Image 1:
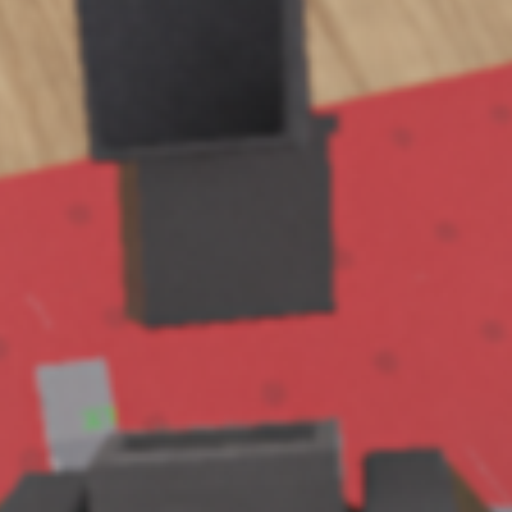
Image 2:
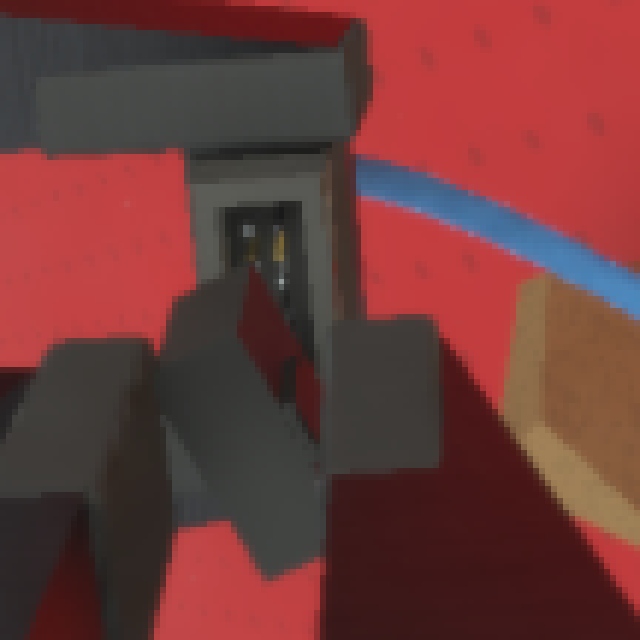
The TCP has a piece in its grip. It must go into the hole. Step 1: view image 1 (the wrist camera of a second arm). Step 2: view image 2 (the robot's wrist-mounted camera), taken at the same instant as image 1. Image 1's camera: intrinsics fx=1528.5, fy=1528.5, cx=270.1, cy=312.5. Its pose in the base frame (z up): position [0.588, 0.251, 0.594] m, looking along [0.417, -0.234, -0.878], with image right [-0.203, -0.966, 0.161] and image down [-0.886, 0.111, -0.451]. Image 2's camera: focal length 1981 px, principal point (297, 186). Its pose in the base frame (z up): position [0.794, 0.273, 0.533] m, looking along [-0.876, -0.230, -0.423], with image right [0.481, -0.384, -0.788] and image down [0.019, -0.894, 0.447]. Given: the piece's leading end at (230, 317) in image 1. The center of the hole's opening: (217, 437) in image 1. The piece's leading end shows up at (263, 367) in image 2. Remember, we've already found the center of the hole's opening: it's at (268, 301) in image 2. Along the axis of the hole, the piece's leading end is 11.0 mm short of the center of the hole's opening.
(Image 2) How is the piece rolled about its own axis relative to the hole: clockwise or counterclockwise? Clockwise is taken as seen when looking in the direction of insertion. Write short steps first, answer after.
Across its leading end, its midline runs from (224, 385) to (302, 348)
Matched to the hole, that would run from (219, 370) to (307, 363)
So it's rolled about 23° counterclockwise
So: Counterclockwise

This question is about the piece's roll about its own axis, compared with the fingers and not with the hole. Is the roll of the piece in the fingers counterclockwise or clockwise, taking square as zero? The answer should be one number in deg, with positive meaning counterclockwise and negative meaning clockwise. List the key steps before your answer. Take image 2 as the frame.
Across its leading end, its midline runs from (224, 385) to (302, 348)
Square in the fingers, that would run from (219, 370) to (307, 363)
So it's rolled about 23° counterclockwise
So: +23

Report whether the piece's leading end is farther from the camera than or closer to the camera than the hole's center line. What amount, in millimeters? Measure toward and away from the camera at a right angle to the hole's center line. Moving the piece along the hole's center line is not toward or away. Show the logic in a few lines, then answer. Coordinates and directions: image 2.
Image 2: leading end at (263, 367), hole at (268, 301)
Image 1: leading end at (230, 317), hole at (217, 437)
Let g be the gap along the axis, d the offset away from image 2's camera, and s the offset to the right in image 2
s ≈ 0.5 mm
In image 2 it looks 5.5 mm out along the axis: 0.33 g + 0.95 d = 5.5
In image 1 it looks 10.7 mm out along the axis: 0.98 g - 0.08 d + 0.21 s = 10.7
Solving: g = 11.0 mm, d = 2.0 mm
So: Farther, 2.0 mm

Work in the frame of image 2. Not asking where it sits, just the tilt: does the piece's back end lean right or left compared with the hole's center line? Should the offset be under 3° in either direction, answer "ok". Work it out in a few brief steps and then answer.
Leading end at (263, 367)
10 mm back along its center line: (256, 415)
If it were straight, that would be at (255, 411)
The difference has a component of 1.5 px right
At about 12.54 px/mm, that's 1.5 / 12.54 = 0.1 mm
Its back end leans asin(0.1 / 10) = 1° that way, so its leading end points left
So: ok

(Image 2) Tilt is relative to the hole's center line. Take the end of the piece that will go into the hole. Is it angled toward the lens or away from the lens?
Toward the lens

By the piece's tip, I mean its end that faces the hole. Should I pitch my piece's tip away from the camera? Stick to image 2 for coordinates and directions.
Yes.
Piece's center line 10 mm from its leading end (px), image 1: (225, 208)
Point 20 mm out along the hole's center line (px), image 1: (199, 221)
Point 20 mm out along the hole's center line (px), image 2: (254, 381)
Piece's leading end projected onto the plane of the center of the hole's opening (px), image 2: (270, 323)
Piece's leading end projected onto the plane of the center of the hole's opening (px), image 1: (240, 436)

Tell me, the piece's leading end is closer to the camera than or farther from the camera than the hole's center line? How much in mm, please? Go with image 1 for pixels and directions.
Closer, 0.2 mm
